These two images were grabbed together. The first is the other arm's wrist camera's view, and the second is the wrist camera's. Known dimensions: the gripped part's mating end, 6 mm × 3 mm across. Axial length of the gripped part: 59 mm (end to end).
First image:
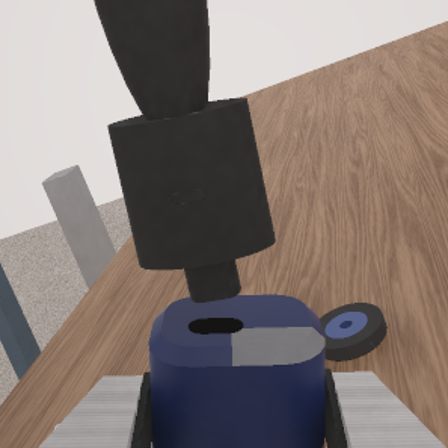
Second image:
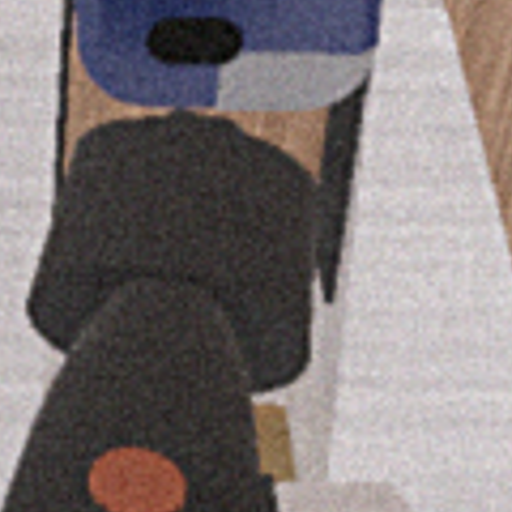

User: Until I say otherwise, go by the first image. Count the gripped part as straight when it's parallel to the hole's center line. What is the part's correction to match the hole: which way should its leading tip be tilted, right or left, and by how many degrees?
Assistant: Left, 10 degrees

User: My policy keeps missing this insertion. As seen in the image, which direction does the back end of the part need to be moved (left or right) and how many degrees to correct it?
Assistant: Right, 10 degrees

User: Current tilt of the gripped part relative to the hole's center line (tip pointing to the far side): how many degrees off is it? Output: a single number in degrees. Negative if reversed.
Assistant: -1

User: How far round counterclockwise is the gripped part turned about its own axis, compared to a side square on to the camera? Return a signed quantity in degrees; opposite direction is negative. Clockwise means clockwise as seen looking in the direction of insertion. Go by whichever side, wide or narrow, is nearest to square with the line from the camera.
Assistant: -11

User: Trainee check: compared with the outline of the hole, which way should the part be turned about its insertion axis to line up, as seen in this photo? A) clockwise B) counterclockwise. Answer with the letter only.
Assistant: B

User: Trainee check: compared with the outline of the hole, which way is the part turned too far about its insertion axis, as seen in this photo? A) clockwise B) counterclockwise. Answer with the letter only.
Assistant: A

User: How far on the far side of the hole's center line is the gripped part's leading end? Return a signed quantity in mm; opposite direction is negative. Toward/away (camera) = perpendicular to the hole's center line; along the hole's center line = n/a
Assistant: -4

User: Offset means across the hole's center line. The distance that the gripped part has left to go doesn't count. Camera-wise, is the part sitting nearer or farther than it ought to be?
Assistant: nearer
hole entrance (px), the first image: [216, 325]
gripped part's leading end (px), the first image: [216, 294]
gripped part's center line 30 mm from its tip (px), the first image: [160, 36]
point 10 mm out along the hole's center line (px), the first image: [214, 246]
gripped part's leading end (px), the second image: [202, 132]
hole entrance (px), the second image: [194, 41]
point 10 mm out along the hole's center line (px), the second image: [208, 116]
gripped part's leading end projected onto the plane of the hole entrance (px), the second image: [194, 89]
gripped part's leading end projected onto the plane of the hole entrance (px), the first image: [217, 341]

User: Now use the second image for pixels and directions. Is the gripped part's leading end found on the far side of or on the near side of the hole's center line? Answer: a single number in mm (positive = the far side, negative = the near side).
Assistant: 4

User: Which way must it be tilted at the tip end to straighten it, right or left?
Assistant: left

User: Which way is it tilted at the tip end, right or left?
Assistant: right

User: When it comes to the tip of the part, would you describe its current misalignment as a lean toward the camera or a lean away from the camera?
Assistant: Away

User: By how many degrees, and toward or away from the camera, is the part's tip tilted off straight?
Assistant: 2 degrees, away from the camera.
